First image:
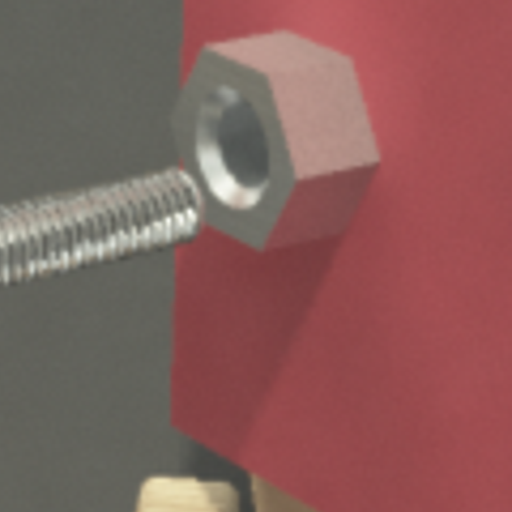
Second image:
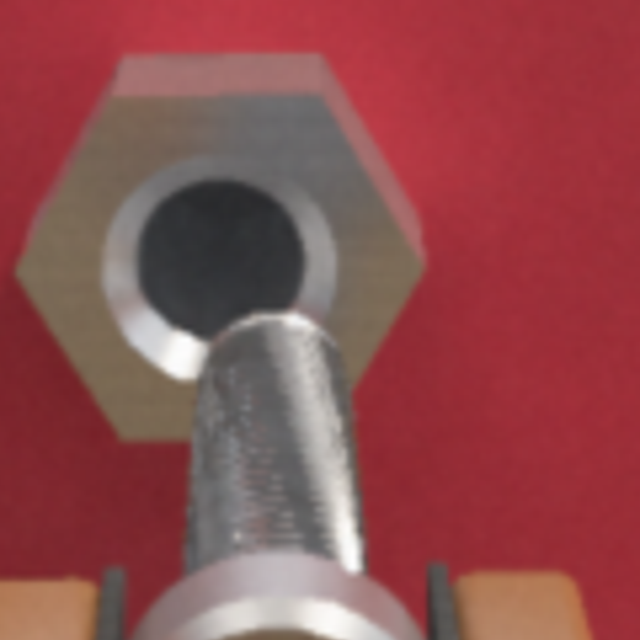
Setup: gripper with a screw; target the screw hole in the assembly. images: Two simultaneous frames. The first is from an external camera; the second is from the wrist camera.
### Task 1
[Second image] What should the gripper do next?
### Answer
Shift the screw 0.0041 m to the left and 0.0044 m toward the viewer. Then push it straight in.
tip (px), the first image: (181, 205)
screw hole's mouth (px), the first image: (231, 148)
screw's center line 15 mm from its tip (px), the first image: (85, 227)
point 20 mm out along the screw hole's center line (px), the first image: (103, 174)
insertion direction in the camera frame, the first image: [0.85, -0.13, 0.52]
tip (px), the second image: (273, 384)
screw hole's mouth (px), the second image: (219, 270)
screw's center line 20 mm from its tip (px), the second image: (274, 487)
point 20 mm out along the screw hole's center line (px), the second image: (209, 356)
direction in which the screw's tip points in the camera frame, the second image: [-0.01, -0.33, 0.94]
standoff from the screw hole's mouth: 0.0104 m
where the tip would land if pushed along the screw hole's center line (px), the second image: (275, 339)
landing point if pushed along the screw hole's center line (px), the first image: (247, 191)
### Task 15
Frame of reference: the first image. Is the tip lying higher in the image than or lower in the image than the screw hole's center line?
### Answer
lower
